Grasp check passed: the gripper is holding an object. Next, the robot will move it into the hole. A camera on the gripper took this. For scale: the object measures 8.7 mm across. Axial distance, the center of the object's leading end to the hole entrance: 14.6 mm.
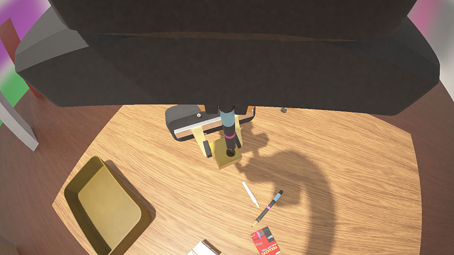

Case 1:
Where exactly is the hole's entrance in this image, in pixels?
(230, 152)
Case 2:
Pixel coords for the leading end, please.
(231, 150)
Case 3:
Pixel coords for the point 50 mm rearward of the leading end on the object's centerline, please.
(229, 135)
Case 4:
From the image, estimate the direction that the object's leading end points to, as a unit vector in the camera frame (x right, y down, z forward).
[0.05, 0.38, 0.92]
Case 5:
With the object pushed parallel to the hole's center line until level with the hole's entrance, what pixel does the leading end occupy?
(231, 154)
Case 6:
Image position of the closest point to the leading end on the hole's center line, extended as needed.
(231, 148)
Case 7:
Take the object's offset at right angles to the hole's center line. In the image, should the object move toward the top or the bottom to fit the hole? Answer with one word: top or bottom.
top
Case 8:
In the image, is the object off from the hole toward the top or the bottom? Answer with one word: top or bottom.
bottom
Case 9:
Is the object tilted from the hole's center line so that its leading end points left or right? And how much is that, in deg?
Right, 4°
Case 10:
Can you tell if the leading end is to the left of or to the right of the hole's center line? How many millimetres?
0 mm
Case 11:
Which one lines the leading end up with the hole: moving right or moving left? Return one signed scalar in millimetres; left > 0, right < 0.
0
